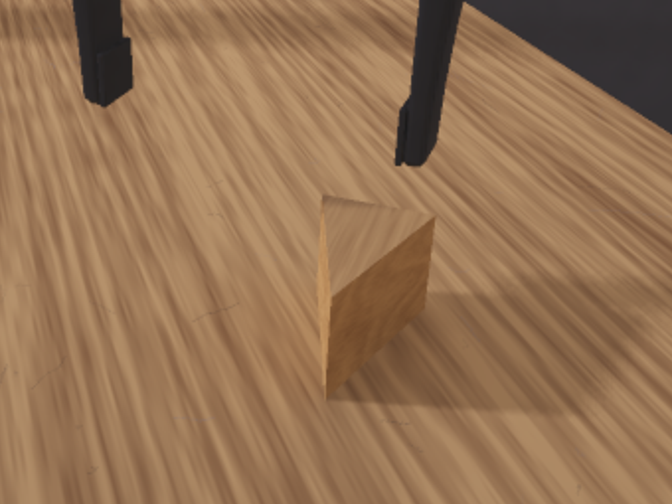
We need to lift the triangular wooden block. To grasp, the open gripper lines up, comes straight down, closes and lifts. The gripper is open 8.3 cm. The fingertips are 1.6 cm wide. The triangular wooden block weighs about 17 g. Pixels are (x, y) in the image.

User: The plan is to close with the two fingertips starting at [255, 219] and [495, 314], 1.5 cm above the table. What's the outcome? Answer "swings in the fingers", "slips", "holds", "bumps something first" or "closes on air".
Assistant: holds
